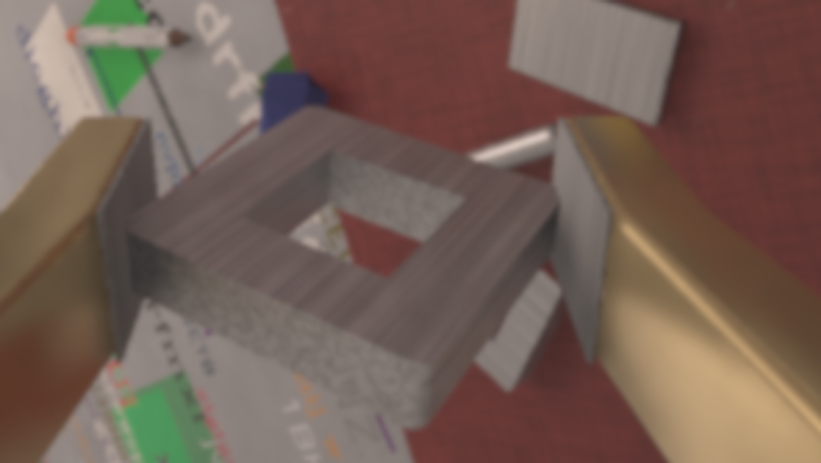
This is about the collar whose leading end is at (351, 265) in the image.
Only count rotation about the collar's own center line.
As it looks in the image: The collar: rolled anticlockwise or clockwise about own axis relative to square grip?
clockwise

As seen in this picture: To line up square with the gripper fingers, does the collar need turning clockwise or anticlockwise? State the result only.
anticlockwise

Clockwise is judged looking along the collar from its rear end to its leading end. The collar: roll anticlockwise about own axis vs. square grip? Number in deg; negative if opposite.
-31

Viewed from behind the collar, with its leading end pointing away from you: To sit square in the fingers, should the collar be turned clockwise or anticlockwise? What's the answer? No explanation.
anticlockwise

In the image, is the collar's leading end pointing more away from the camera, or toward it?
away
